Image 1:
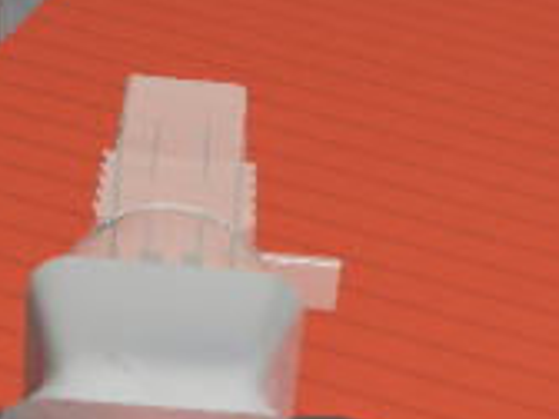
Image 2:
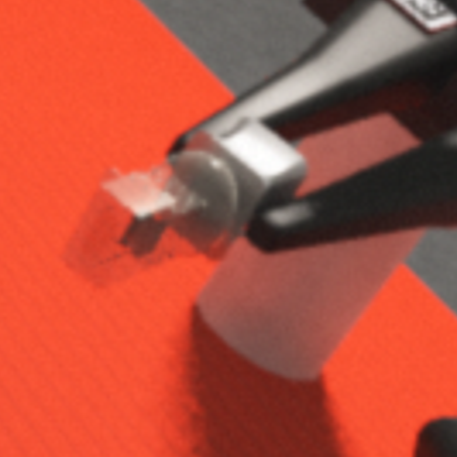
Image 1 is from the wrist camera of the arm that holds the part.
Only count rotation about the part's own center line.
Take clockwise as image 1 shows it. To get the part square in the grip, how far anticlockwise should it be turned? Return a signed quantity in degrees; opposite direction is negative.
+4
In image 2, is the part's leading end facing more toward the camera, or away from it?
Toward
